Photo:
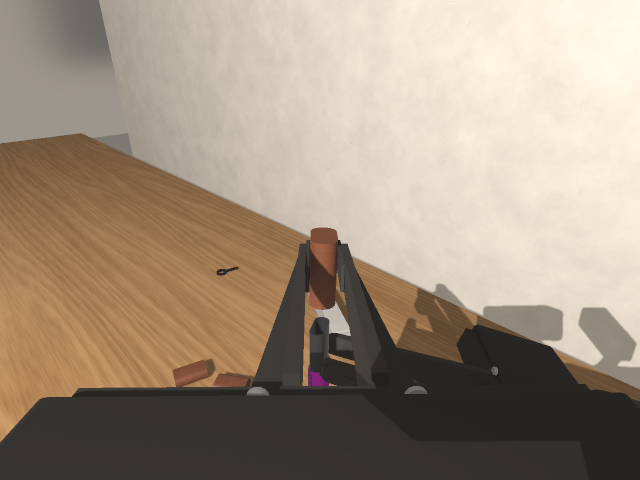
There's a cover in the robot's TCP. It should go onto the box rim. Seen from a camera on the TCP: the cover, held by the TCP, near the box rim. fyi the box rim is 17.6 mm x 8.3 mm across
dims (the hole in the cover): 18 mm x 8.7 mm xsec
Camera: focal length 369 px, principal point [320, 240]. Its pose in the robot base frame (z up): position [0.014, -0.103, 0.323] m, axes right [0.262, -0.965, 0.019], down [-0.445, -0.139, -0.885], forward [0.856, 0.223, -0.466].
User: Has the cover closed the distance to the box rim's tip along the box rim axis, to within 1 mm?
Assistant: no
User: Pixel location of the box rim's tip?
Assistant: [319, 326]
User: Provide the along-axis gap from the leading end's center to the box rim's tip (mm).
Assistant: 20.2
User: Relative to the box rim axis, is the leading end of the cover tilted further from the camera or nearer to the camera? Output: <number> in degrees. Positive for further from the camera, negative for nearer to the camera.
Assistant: 0
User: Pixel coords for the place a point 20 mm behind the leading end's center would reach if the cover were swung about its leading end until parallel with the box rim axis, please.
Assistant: [322, 261]
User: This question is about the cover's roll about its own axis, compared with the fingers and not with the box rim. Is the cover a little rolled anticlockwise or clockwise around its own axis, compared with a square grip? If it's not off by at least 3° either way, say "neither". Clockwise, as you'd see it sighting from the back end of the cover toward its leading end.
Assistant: neither
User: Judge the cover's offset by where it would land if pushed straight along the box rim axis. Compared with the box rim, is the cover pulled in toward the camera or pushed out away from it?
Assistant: Pulled in
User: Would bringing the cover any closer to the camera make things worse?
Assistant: Yes
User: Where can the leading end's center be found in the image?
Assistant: [322, 298]
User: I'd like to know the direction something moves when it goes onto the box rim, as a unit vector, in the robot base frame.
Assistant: [-0.11, -0.04, -0.99]
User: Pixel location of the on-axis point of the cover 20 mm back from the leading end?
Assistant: [323, 261]
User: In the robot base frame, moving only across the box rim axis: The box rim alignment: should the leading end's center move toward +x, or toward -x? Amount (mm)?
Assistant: 5.3 mm +x
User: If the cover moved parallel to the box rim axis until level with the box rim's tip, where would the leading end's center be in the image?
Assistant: [321, 332]
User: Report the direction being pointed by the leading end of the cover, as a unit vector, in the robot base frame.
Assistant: [-0.11, -0.03, -0.99]
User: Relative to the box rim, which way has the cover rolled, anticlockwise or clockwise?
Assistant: anticlockwise
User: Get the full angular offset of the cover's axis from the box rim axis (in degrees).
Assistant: 1
